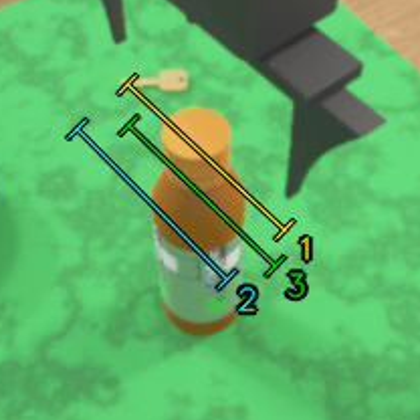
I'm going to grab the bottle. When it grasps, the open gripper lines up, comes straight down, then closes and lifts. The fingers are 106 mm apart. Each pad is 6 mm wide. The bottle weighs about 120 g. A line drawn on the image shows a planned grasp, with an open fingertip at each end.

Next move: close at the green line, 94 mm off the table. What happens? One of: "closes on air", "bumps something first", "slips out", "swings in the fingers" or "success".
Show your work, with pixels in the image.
Open fingertips: (128, 125) and (275, 266)
Way in: clear.
The fingers overlap it by 36 mm from their tips.
Width at the pads: 40 mm
Once gripped, the pads press on it about 25° from head-on.
Weight: about 120 g
Center of mass: (200, 241), 0 mm horizontally from the middle of where it's gripped
The pads can hold that.
Answer: success
